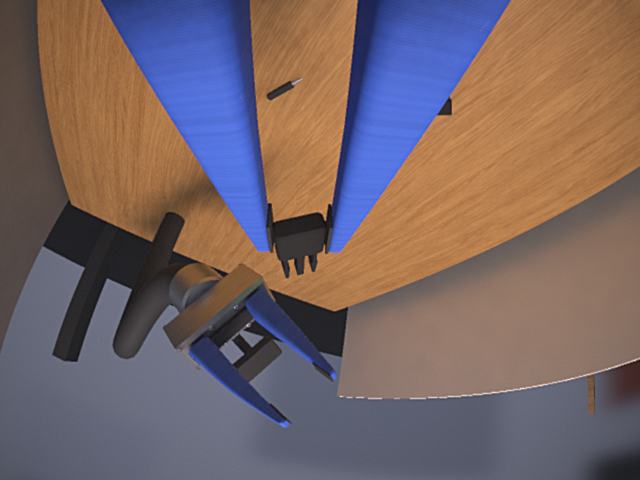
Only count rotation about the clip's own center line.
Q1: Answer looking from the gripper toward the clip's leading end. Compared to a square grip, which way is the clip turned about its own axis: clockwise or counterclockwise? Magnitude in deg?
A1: counterclockwise, 16°

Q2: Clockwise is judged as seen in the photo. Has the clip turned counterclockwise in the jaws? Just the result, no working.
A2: yes

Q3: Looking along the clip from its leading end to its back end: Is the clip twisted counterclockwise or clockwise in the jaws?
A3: clockwise

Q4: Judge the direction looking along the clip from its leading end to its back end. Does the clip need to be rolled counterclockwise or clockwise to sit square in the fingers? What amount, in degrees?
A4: counterclockwise, 16°
